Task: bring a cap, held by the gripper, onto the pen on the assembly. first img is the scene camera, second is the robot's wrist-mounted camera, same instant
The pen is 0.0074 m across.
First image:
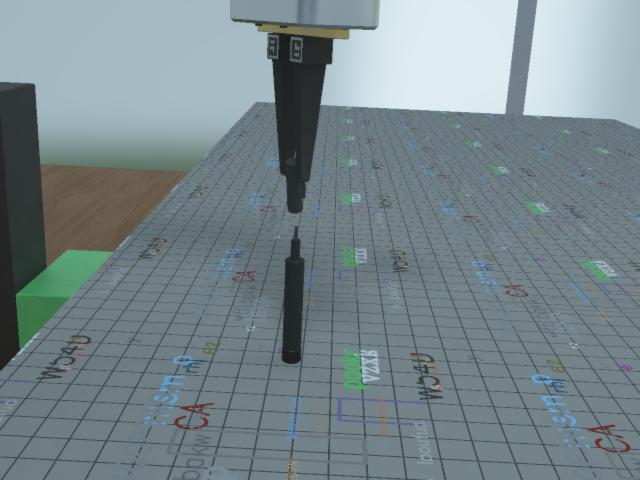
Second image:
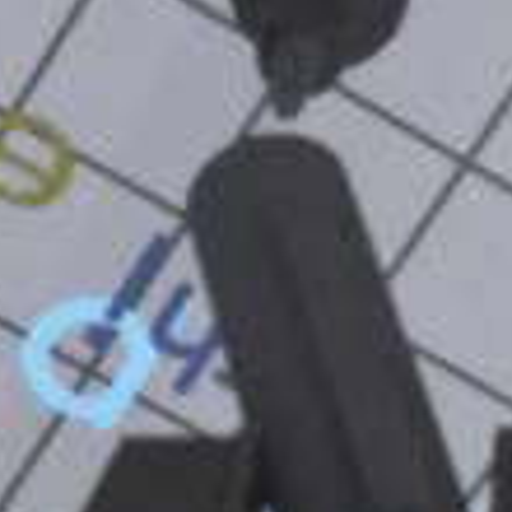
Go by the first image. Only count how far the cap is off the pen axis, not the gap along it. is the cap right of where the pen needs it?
no
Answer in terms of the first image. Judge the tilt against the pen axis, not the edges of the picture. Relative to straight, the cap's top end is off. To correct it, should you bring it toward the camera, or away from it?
away
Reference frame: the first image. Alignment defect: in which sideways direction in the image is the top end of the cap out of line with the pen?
Left
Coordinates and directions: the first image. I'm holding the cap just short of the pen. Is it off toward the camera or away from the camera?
It's off toward the camera.
